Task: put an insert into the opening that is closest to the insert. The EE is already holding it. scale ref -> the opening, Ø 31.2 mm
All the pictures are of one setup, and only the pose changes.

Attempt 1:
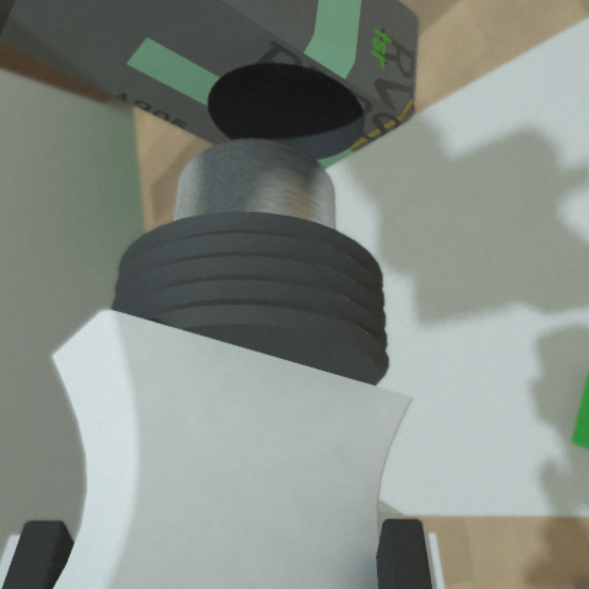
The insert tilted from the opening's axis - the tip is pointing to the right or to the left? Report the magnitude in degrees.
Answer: left, 5°
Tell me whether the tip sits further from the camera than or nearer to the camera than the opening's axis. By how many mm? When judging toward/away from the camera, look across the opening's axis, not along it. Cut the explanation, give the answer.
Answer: further, 5.5 mm
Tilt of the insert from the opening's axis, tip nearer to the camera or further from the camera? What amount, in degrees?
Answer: further, 9°
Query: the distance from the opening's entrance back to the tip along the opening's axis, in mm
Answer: 13.9 mm

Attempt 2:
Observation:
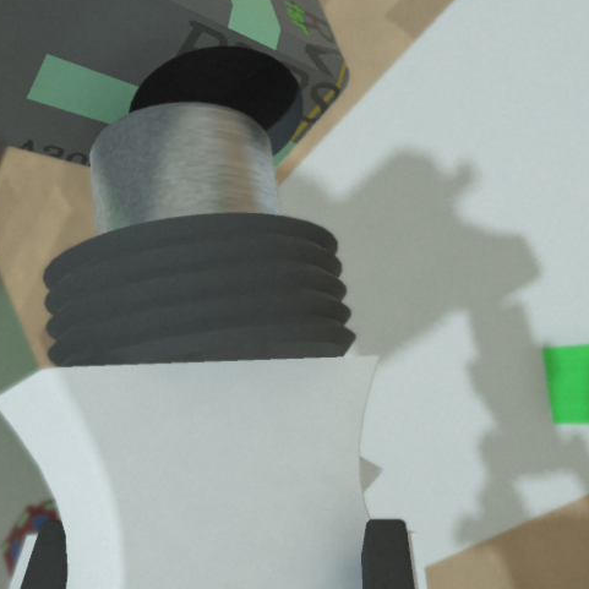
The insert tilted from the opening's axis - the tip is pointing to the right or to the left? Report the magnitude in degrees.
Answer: right, 5°
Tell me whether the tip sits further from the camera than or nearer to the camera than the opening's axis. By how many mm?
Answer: further, 0.3 mm
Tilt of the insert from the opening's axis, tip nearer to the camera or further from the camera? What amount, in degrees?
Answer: nearer, 14°
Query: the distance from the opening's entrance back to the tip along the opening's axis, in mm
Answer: 5.1 mm

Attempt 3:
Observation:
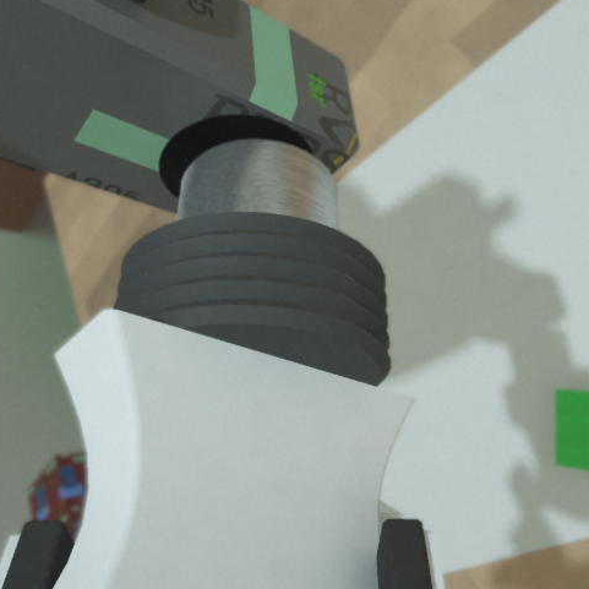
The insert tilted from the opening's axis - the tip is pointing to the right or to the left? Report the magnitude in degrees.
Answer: right, 6°
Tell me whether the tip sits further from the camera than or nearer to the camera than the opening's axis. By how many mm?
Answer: nearer, 0.5 mm
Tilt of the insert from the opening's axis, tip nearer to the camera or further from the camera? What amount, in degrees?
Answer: 0°
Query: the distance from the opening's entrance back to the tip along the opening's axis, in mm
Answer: 5.6 mm

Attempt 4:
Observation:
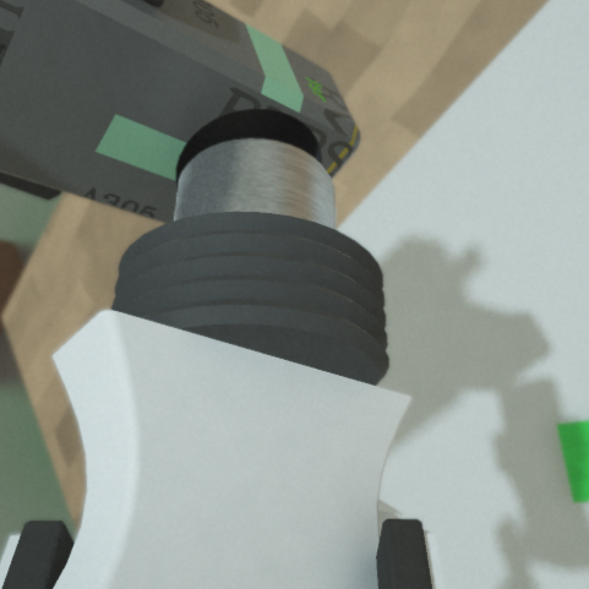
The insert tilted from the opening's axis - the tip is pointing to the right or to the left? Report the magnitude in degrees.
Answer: right, 15°
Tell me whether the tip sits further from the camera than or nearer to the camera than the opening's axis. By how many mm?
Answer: nearer, 3.4 mm
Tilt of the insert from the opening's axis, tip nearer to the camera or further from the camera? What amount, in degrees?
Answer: nearer, 8°
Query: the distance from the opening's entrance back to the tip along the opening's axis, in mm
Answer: 9.3 mm

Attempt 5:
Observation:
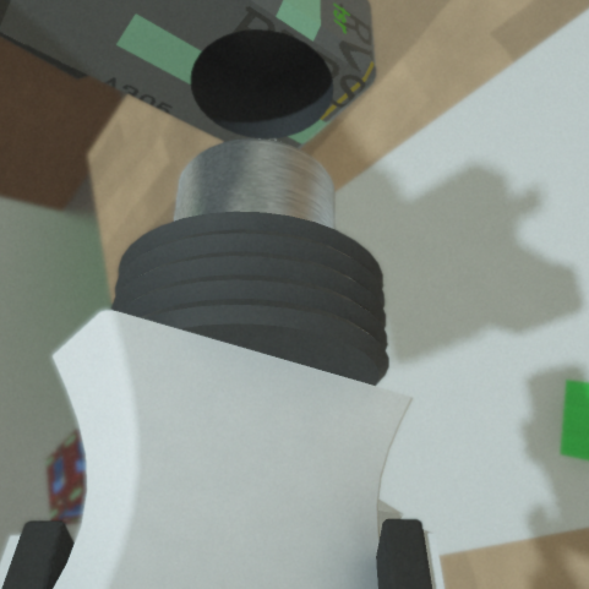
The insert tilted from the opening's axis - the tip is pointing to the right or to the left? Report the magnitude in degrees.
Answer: 0°
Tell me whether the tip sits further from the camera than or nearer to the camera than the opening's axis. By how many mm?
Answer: 0.0 mm
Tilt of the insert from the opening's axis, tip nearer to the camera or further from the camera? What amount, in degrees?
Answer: 0°
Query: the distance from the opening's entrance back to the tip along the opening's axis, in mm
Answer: 27.5 mm

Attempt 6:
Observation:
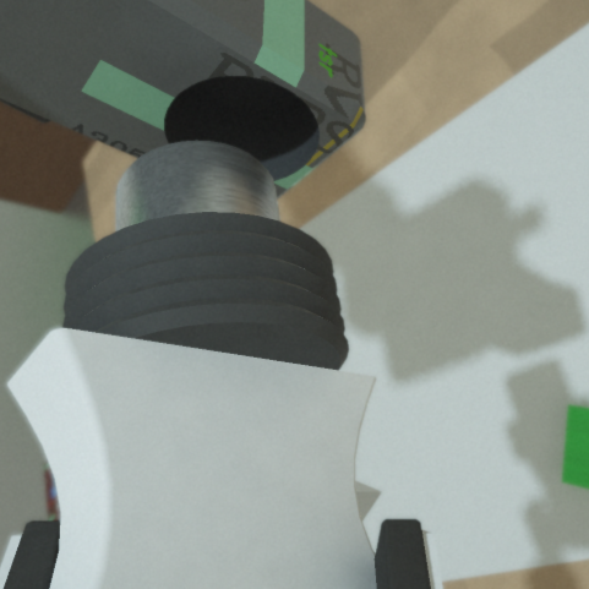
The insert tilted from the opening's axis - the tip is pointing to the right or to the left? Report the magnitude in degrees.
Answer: left, 8°
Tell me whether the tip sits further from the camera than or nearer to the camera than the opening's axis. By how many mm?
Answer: further, 4.2 mm
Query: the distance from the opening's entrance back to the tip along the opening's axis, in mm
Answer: 12.2 mm
